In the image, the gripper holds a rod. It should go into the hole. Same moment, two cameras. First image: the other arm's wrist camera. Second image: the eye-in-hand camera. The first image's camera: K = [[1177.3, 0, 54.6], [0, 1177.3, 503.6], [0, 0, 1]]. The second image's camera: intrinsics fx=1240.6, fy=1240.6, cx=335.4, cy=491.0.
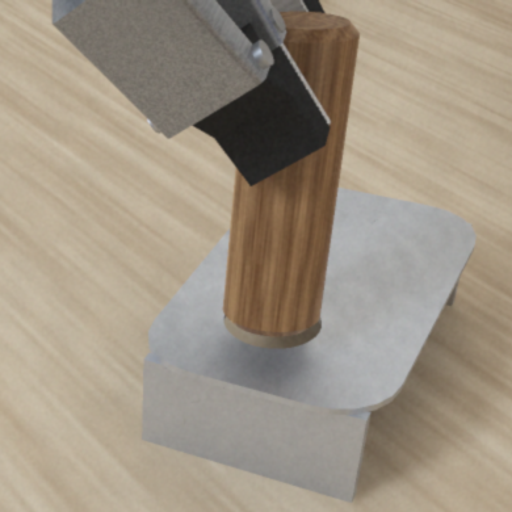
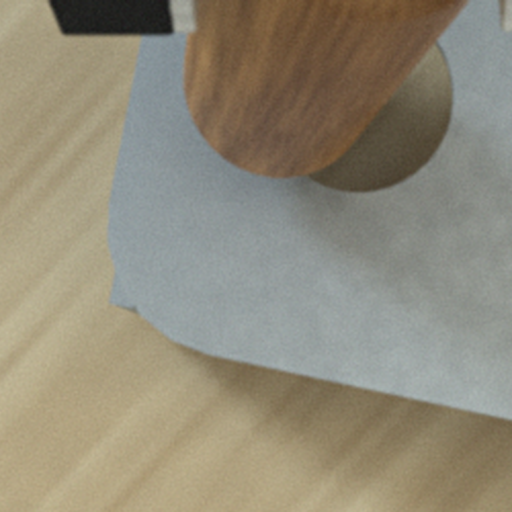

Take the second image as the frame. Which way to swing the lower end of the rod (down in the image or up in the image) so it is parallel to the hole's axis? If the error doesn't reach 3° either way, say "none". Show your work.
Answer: Lower end at (276, 85)
20 mm back along its center line: (298, 34)
If it were straight, that would be at (265, 34)
The difference has a component of 0.9 px up in the image
At about 10.64 px/mm, that's 0.9 / 10.64 = 0.1 mm
Its upper end leans asin(0.1 / 20) = 0° that way
So: none
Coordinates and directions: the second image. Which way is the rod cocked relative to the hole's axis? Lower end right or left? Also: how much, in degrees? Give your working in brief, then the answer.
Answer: Lower end at (276, 85)
20 mm back along its center line: (298, 34)
If it were straight, that would be at (265, 34)
The difference has a component of 33.8 px right
At about 10.36 px/mm, that's 33.8 / 10.36 = 3.3 mm
Its upper end leans asin(3.3 / 20) = 9° that way, so its lower end points left
So: left, 9°
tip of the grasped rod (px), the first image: (270, 320)
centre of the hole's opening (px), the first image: (272, 320)
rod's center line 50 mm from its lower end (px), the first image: (297, 85)
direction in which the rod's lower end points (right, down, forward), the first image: [-0.01, 0.84, 0.55]
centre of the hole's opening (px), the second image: (359, 96)
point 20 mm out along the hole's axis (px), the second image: (360, 49)
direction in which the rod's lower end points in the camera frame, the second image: [-0.15, -0.07, 0.99]
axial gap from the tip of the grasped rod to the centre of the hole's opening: 6.3 mm
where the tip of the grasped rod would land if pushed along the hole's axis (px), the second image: (279, 98)
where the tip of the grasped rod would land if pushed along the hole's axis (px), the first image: (267, 343)
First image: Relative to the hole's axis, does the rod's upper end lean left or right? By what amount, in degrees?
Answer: right, 1°
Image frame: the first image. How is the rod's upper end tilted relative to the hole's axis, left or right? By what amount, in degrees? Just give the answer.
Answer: right, 1°
